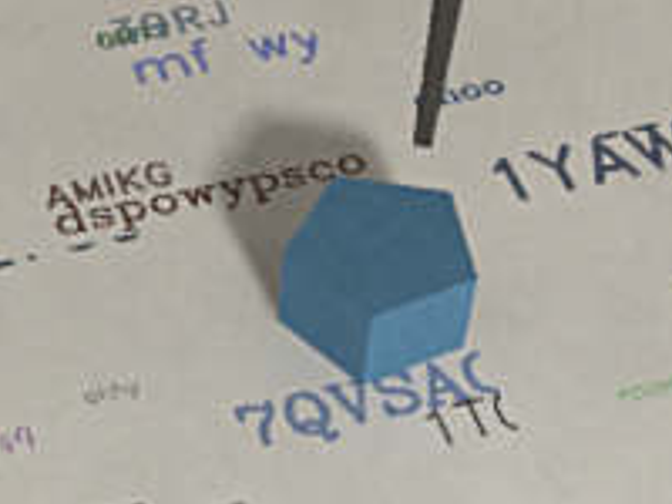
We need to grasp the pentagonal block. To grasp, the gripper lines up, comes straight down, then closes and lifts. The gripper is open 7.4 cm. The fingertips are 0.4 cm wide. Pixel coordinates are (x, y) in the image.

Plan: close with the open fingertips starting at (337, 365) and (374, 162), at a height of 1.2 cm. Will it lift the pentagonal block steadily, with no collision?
Yes.
